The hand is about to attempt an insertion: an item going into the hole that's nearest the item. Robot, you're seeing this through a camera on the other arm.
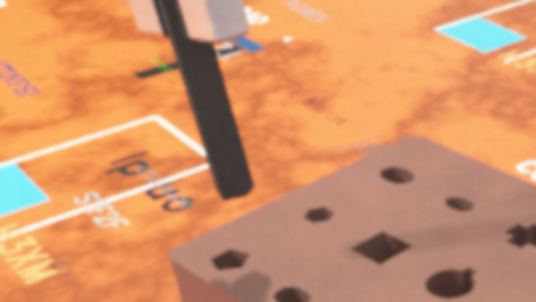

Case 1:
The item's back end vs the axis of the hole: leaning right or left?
left

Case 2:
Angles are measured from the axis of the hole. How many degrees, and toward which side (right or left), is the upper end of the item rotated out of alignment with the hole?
4° to the left

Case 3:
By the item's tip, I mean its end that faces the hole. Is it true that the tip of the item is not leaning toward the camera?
No

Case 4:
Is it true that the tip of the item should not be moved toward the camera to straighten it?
Yes
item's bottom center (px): [236, 193]
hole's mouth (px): [230, 259]
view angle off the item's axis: 70°
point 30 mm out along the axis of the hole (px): [209, 169]
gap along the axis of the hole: 22.5 mm
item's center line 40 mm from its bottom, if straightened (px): [207, 56]
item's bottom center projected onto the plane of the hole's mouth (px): [250, 260]
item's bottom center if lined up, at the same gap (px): [215, 192]
